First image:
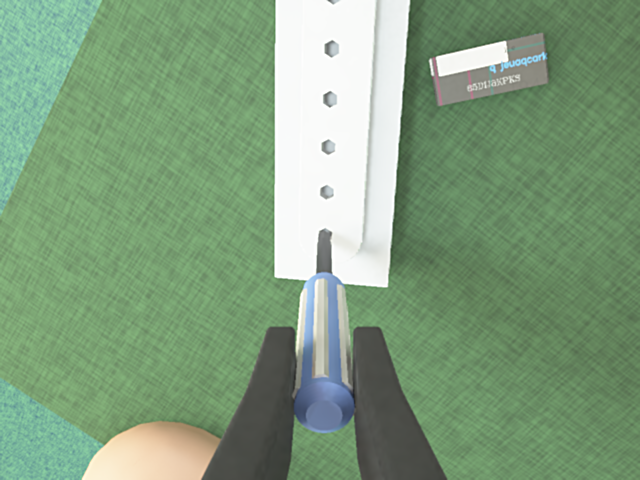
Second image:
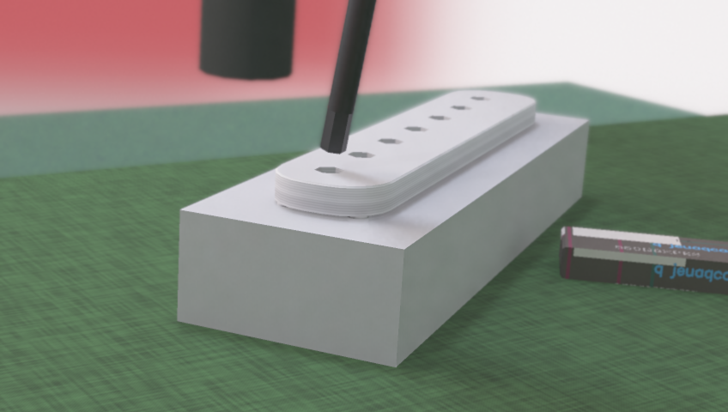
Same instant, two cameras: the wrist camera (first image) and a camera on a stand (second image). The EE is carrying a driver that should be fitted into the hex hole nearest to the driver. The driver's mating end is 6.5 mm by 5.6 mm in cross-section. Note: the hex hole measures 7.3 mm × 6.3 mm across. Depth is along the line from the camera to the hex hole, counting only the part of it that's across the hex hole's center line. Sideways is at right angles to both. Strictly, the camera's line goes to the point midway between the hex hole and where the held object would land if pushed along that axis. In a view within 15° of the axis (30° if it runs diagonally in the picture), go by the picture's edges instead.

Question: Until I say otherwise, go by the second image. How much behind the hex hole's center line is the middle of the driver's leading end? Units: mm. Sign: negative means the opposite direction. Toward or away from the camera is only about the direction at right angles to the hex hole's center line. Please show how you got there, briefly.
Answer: The second image: tip at (332, 150), hex hole at (329, 170)
The first image: tip at (324, 237), hex hole at (325, 235)
Let g be the gap along the axis, d the offset away from the second image's camera, and s the offset to the right in the second image
s ≈ 0.5 mm
In the second image it looks 4.7 mm out along the axis: 0.97 g + 0.23 d = 4.7
In the first image it looks 0.9 mm out along the axis: 0.35 g - 0.67 d - 0.66 s = 0.9
Solving: g = 4.7 mm, d = 0.6 mm
Answer: +0.6
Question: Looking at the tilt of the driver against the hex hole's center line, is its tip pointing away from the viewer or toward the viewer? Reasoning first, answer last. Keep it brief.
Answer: If it were straight, the driver would be seen about 77° from end-on
It's seen about 74° from end-on
Its rear end leans 77 - 74 = 3° toward the viewer, so its tip points away from the viewer
Answer: away
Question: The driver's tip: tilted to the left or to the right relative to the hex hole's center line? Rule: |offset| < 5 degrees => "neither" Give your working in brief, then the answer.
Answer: Tip at (332, 150)
30 mm back along its center line: (357, 26)
If it were straight, that would be at (339, 23)
The difference has a component of 17.7 px to the right
At about 4.36 px/mm, that's 17.7 / 4.36 = 4.1 mm
Its rear end leans asin(4.1 / 30) = 8° that way, so its tip points to the left
Answer: left
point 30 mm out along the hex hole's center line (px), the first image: (314, 258)
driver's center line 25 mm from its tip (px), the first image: (324, 257)
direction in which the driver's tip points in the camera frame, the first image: [0.00, -0.34, 0.94]
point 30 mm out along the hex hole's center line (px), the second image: (336, 43)
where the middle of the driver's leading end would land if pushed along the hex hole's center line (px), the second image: (331, 169)
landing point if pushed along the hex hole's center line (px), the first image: (325, 233)
